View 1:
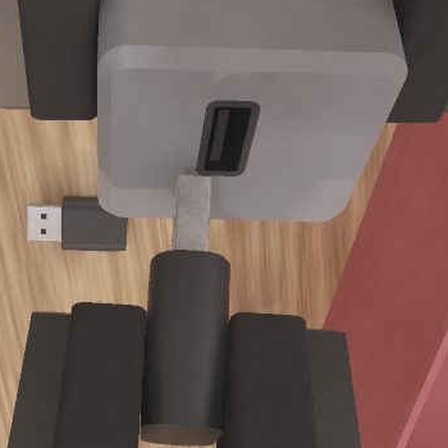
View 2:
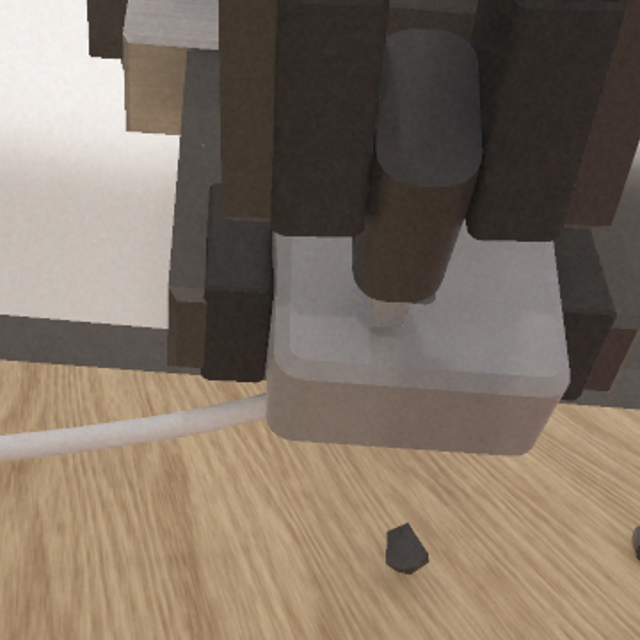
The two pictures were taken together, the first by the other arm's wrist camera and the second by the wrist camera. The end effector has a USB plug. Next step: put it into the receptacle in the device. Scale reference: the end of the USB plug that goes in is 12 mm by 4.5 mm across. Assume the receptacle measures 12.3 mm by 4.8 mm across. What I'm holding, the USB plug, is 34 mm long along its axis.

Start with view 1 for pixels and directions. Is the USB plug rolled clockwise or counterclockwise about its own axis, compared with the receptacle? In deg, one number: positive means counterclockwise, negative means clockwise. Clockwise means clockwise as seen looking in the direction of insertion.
1.5
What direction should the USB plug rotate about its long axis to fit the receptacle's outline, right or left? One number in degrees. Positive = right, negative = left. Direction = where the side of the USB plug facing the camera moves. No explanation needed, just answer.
1.5
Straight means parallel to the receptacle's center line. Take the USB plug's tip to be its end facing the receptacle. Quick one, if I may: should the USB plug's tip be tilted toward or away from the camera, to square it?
Away
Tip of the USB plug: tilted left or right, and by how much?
Right by 5.0°
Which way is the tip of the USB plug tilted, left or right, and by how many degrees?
Right, 5.0 degrees
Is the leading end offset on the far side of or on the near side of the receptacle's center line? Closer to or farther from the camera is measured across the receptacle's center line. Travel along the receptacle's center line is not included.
Far side
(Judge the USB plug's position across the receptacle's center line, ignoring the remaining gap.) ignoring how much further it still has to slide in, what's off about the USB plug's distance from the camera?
it's too far
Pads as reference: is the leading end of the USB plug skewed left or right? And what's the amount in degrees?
0.0°
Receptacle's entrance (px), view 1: x=226, y=140
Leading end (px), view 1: x=191, y=194
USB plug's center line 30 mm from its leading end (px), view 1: x=181, y=403
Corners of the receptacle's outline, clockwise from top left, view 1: x=214, y=106, x=252, y=107, x=236, y=171, x=203, y=170
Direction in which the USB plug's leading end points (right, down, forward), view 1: [0.07, -0.96, 0.26]
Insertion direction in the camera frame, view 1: [0.01, -0.89, 0.46]
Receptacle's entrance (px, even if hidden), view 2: x=408, y=261
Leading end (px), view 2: x=383, y=285
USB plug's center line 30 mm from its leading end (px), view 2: x=420, y=134
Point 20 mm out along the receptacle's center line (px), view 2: x=442, y=142
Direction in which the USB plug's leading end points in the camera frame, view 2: [-0.02, 0.27, 0.96]
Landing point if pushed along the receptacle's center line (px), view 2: x=379, y=302
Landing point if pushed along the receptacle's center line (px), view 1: x=190, y=176
